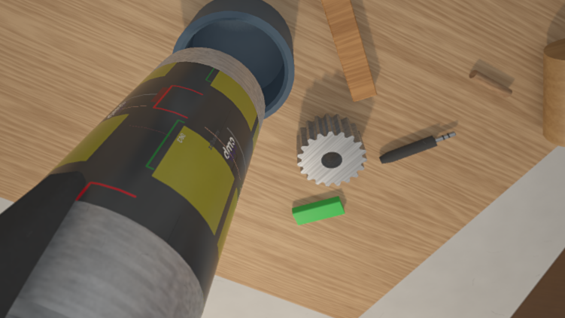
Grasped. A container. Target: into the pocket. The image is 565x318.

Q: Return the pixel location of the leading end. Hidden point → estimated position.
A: (208, 101)

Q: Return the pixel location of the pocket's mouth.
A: (232, 73)

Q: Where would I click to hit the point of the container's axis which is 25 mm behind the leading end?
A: (191, 129)

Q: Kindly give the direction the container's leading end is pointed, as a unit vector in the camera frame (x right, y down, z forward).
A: [0.20, -0.51, 0.84]

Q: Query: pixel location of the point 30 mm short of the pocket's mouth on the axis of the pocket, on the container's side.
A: (224, 98)

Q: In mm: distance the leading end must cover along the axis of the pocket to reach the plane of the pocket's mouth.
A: 32 mm

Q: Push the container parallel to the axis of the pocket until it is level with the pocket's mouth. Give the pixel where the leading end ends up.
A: (218, 74)

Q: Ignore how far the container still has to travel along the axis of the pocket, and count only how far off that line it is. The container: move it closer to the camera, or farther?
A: Closer

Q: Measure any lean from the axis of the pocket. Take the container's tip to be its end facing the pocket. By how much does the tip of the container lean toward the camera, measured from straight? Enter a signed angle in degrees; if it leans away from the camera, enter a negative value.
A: 3°

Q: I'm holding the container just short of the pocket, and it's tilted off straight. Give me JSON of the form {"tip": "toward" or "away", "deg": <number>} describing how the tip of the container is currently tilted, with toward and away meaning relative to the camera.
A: {"tip": "toward", "deg": 3}

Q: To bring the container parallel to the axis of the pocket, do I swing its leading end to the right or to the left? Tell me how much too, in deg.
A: 6° left

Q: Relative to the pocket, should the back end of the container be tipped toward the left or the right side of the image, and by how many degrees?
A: Toward the right side, 6 degrees

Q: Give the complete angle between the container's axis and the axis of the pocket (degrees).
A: 7
